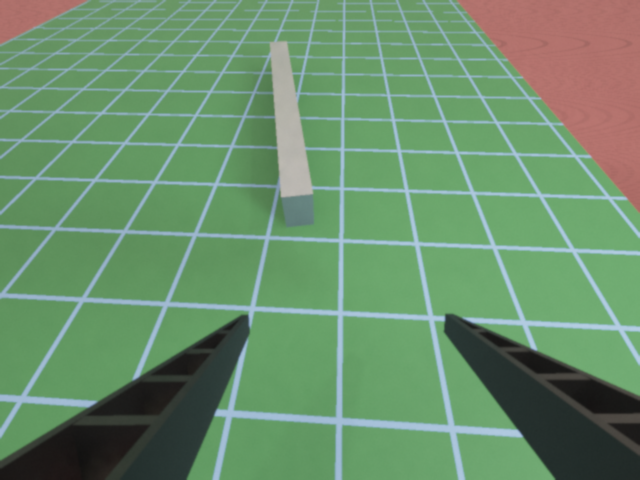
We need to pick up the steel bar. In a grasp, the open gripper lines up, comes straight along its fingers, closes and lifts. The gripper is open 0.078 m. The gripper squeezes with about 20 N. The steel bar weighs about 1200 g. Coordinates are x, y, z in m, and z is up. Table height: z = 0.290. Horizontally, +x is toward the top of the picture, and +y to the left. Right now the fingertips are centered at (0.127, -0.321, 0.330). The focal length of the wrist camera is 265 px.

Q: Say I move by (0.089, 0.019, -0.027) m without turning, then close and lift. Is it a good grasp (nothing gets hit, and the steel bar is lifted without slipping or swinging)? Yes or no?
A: No
